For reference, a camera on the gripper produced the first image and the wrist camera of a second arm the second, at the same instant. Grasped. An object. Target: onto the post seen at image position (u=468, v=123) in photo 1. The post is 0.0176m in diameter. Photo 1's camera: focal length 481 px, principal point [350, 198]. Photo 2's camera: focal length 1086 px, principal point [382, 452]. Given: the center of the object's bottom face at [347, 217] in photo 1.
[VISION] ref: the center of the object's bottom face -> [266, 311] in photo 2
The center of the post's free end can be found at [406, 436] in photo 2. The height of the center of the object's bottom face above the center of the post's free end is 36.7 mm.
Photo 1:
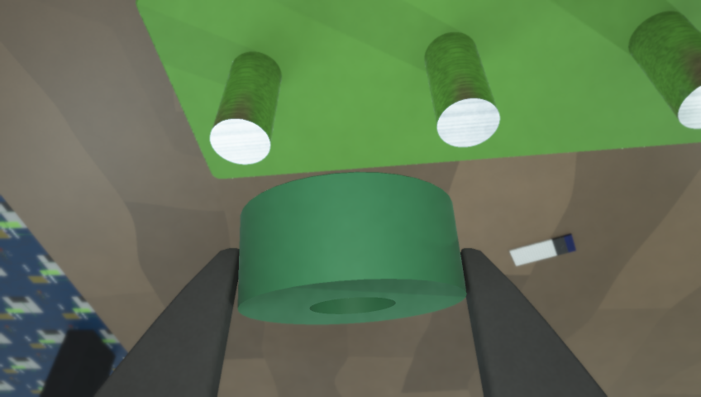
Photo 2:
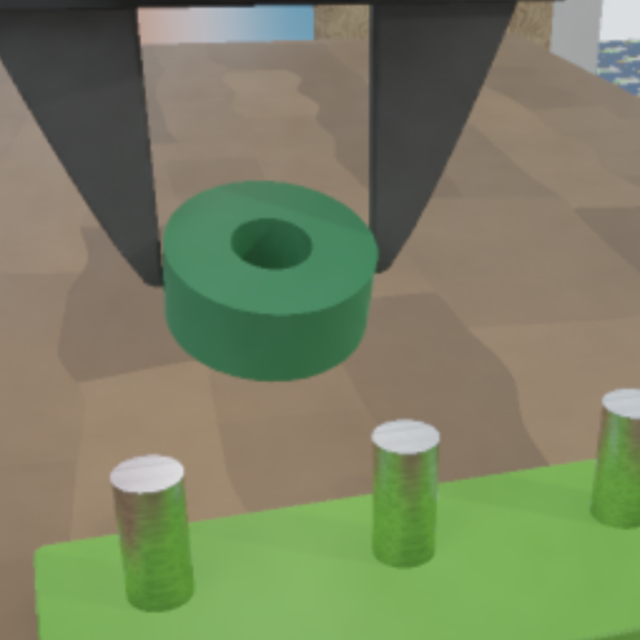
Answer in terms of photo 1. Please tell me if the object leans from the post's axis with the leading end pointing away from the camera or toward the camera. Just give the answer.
Toward
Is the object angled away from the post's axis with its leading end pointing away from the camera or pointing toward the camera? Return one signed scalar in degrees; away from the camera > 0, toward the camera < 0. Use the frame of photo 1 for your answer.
-20
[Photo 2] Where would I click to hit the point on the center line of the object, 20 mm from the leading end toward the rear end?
[271, 245]
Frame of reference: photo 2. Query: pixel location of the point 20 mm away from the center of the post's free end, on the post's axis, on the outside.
[407, 366]
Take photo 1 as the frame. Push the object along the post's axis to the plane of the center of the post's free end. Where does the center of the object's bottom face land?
[347, 118]
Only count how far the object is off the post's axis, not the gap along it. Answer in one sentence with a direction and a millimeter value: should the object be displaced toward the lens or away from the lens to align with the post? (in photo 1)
It should be displaced 8 mm away from the lens.
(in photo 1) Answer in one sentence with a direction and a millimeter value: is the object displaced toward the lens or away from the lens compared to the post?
It is displaced 8 mm toward the lens.
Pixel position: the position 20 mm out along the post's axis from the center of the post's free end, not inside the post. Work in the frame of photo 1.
[480, 172]
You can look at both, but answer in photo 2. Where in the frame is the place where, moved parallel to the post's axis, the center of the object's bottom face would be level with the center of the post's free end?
[273, 444]
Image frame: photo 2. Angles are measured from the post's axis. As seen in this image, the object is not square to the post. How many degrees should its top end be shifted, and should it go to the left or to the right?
6 degrees, to the left
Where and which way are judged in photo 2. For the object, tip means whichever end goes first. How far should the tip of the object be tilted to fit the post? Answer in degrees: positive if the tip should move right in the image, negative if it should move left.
+6°
